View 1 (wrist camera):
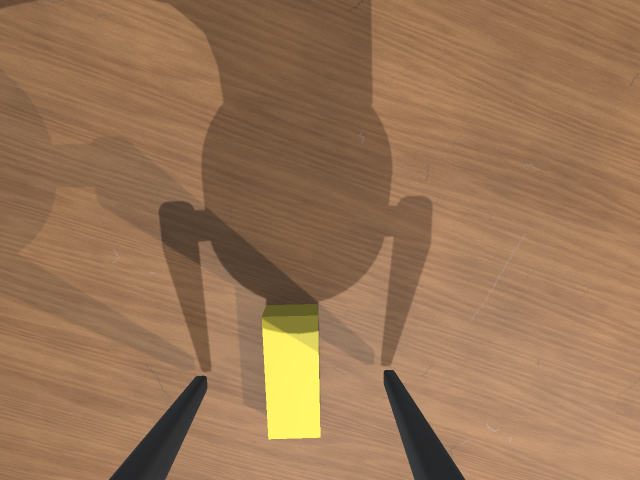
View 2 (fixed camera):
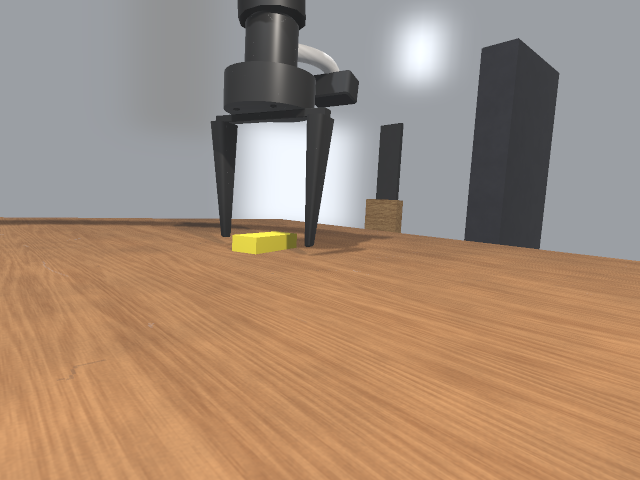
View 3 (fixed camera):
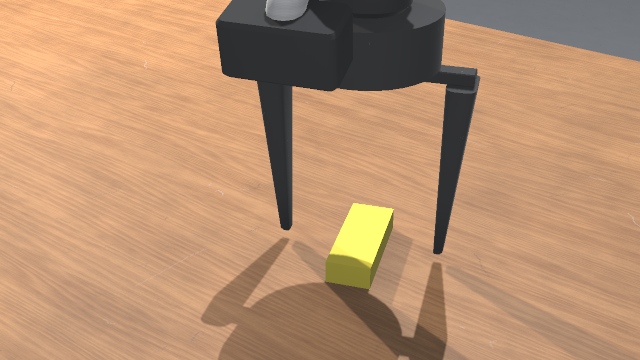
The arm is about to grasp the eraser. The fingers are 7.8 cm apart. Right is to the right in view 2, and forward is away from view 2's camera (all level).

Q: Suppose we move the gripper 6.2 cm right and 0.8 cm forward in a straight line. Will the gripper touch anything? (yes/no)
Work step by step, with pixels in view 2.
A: Path of the gripper's tip: (264, 241) to (340, 244)
Height above the table: 0.7 cm to 0.7 cm
After 3.3 cm, a finger hits the eraser at (264, 232).
Answer: yes
